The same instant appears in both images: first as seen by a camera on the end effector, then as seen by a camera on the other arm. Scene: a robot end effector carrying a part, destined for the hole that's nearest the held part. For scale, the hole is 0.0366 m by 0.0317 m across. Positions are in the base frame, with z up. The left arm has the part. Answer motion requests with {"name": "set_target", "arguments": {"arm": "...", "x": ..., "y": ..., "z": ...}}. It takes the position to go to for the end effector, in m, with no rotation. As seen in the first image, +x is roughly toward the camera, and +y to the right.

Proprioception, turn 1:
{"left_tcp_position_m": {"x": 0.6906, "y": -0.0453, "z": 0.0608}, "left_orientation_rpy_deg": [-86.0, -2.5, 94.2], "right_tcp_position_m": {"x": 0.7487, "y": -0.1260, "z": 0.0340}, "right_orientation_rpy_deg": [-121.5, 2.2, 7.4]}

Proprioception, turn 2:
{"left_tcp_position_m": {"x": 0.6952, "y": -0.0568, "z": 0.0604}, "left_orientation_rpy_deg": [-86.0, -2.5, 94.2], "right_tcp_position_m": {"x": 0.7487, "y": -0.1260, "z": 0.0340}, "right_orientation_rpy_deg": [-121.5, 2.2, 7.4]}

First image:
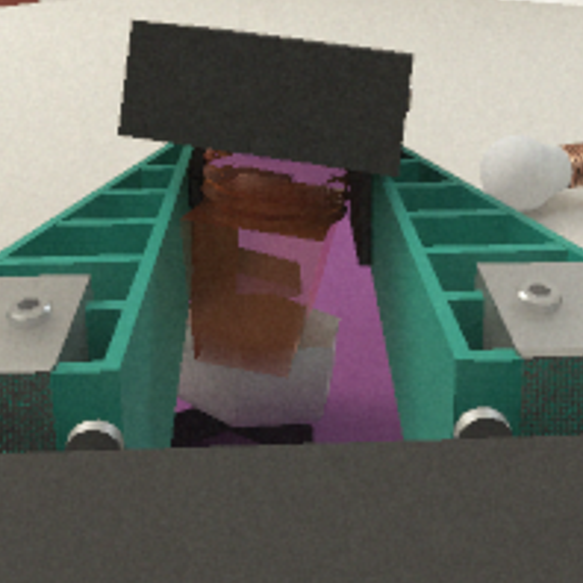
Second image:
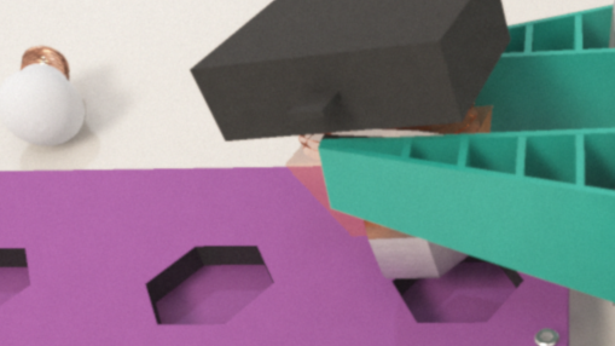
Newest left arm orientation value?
[-86.0, -2.5, 94.2]
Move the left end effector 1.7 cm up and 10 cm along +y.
{"name": "set_target", "arguments": {"arm": "left", "x": 0.6952, "y": 0.0432, "z": 0.0774}}
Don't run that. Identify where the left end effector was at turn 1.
{"x": 0.6906, "y": -0.0453, "z": 0.0608}
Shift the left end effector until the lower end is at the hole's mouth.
{"name": "set_target", "arguments": {"arm": "left", "x": 0.7029, "y": -0.0607, "z": 0.0524}}
